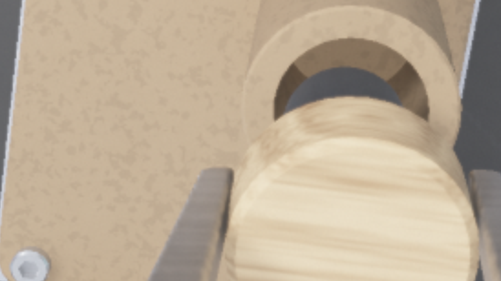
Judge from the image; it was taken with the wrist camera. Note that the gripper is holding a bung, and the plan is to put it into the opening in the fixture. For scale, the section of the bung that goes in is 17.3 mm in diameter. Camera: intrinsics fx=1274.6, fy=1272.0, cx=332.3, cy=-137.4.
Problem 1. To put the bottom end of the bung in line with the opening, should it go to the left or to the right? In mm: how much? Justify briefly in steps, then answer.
Tip at (344, 122), opening at (351, 111)
Gap along the axis ≈ 0.5 mm
Pushed straight in, it lands at (344, 121)
Its miss has a component of 7.0 px to the left
Scale that way ≈ 8.59 px/mm
Offset = 7.0 / 8.59 = 0.8 mm
Final answer: Right, 0.8 mm
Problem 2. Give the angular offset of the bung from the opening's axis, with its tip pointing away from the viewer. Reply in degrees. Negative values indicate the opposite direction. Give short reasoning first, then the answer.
Tip at (344, 122)
20 mm back along its center line: (349, 210)
If it were straight, that would be at (344, 204)
The difference has a component of 6.5 px away from the viewer
At about 9.1 px/mm, that's 6.5 / 9.1 = 0.7 mm
Its rear end leans asin(0.7 / 20) = 2° that way, so its tip points toward the viewer
Final answer: -2
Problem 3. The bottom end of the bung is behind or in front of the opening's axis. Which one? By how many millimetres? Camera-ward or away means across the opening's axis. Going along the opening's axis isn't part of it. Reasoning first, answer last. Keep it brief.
Tip at (344, 122), opening at (351, 111)
Gap along the axis ≈ 0.5 mm
Pushed straight in, it lands at (344, 121)
Its miss has a component of 9.5 px away from the viewer
Scale that way ≈ 8.01 px/mm
Offset = 9.5 / 8.01 = 1.2 mm
Final answer: Behind, 1.2 mm
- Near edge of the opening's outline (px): (350, 37)
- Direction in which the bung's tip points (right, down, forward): [-0.02, -0.25, 0.97]
